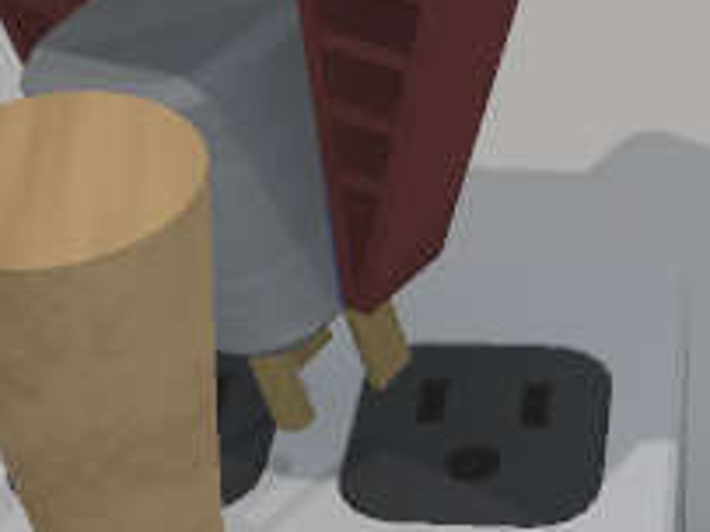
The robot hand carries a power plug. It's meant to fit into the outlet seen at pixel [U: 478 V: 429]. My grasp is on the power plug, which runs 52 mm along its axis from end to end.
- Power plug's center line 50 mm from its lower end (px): (180, 24)
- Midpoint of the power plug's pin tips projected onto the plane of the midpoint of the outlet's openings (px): (330, 416)
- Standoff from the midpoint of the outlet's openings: 4.0 mm
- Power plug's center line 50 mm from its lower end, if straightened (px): (275, 16)
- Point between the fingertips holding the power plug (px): (262, 227)
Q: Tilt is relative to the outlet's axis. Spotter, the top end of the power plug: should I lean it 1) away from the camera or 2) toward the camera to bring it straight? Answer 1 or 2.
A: 2
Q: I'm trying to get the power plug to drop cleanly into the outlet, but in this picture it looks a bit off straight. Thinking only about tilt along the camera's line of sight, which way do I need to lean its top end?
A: Toward the camera
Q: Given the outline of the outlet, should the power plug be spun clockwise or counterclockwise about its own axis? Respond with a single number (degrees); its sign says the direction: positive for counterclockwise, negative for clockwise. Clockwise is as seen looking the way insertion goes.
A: +29
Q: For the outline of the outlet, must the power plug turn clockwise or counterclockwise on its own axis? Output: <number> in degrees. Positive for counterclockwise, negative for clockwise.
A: +29
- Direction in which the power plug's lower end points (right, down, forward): [0.24, 0.73, 0.64]
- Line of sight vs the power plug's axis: 55°
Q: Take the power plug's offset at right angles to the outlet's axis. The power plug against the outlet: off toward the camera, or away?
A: away
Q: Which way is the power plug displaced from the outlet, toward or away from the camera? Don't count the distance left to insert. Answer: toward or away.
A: away
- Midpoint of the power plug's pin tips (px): (327, 391)
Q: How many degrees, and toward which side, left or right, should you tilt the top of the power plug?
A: 11 degrees, right
